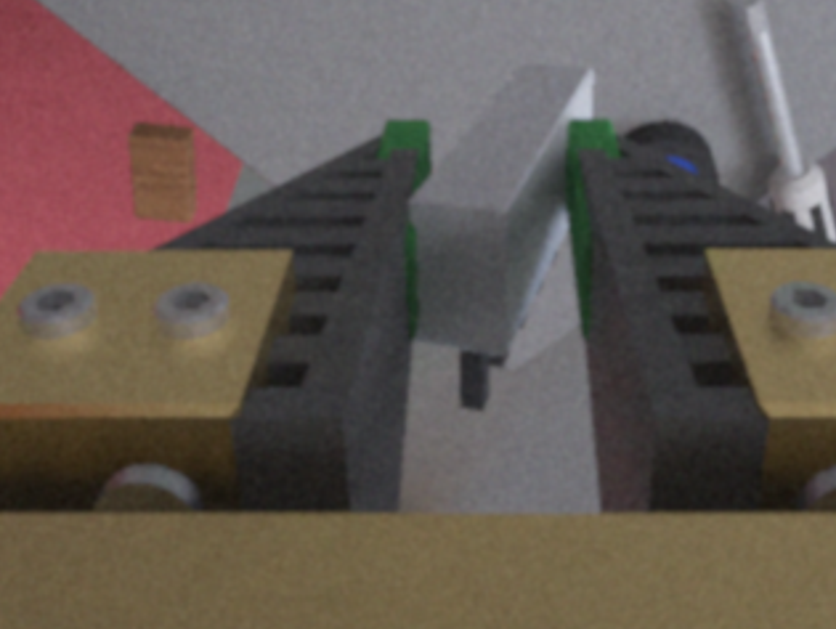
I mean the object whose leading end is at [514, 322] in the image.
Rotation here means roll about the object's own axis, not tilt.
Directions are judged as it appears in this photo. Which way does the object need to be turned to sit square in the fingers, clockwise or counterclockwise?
Counterclockwise
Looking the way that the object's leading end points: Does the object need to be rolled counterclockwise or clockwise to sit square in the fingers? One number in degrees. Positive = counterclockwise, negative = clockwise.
+15
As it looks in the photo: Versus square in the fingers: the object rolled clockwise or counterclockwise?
Clockwise
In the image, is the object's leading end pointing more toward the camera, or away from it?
Away
